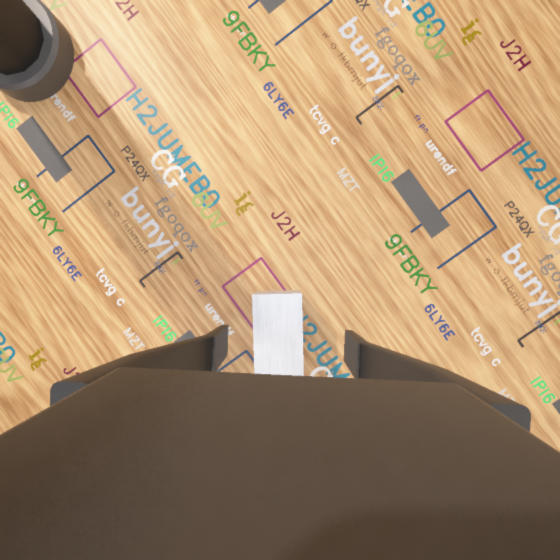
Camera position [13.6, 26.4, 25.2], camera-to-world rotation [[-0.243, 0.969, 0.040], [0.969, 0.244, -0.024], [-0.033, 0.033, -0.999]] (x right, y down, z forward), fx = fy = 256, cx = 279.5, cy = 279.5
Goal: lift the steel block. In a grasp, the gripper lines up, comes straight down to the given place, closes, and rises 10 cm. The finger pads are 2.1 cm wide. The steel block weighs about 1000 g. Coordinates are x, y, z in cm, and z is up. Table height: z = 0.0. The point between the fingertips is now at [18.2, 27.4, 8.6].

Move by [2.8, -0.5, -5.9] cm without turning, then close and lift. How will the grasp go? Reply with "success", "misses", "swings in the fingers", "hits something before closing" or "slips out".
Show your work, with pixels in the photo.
Open fingertips: [231, 351] and [316, 355]
Their height above the table: 2.7 cm
Way in: clear.
The fingers overlap it by 1.4 cm from their tips.
Width at the pads: 4.1 cm
Once gripped, the pads press on it head-on.
Weight: about 1000 g
Center of mass: [279, 334], 1.5 cm horizontally from the middle of where it's gripped
The pads can hold that.
Answer: success

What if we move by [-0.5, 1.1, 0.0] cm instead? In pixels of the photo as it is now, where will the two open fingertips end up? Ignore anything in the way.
[245, 337] and [361, 342]

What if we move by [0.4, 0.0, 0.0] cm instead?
[226, 345] and [342, 350]

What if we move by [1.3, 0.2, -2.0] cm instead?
[232, 350] and [335, 354]

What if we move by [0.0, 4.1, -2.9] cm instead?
[288, 343] and [388, 348]
